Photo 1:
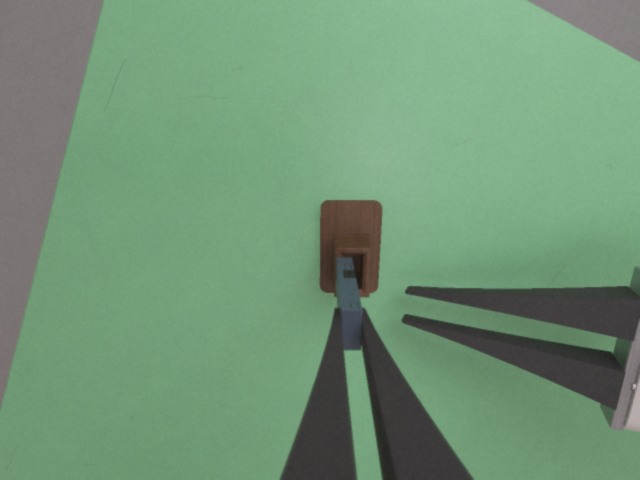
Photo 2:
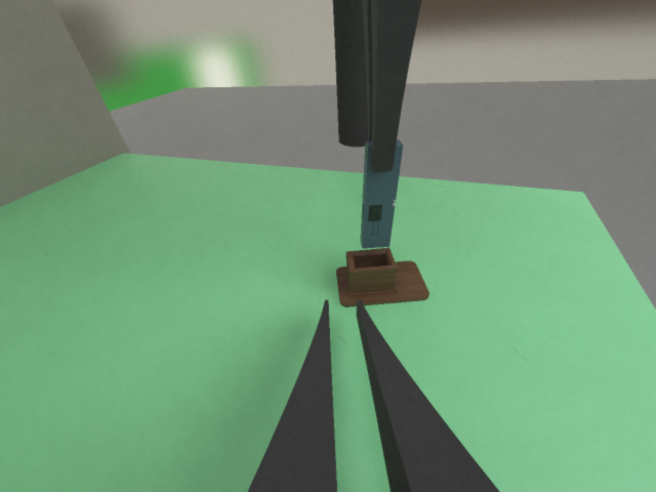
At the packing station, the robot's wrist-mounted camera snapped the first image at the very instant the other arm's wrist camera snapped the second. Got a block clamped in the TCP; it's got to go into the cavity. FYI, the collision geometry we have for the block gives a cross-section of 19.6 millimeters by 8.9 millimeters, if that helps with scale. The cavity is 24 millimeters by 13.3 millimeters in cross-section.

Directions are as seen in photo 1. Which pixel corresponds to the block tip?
(343, 272)
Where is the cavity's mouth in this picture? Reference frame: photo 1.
(352, 273)
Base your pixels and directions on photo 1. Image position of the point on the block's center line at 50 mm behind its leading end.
(348, 308)
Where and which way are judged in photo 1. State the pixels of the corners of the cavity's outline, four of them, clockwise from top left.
(342, 255), (364, 255), (362, 290), (341, 290)
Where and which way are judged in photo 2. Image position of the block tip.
(374, 244)
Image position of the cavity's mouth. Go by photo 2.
(370, 258)
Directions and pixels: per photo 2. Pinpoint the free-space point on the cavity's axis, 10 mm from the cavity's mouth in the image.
(370, 248)
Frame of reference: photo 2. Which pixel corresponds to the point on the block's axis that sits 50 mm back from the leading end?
(380, 179)
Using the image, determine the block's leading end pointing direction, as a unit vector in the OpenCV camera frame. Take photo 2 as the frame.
[0.04, 0.78, 0.63]
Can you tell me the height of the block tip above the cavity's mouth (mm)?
8 mm
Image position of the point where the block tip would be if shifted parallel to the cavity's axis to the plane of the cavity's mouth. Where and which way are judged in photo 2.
(374, 253)
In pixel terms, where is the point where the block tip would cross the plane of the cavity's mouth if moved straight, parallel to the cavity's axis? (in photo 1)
(343, 267)
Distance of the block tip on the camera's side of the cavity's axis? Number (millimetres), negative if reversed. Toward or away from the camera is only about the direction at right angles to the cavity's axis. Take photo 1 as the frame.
+5
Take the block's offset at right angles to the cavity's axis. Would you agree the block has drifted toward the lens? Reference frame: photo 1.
Yes
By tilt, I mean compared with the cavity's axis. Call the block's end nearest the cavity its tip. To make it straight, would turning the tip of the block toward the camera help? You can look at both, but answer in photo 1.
Yes
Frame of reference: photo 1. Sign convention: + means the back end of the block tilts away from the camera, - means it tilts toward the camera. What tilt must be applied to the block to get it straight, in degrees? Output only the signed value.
+2
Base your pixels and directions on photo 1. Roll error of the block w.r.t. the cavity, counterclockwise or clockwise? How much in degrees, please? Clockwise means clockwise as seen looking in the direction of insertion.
0°
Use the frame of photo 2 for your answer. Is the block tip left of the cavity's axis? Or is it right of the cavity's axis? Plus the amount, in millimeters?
Right, 2 mm
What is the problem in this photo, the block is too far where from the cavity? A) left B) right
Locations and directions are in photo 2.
B
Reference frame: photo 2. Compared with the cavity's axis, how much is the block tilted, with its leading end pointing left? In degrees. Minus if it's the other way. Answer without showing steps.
+2
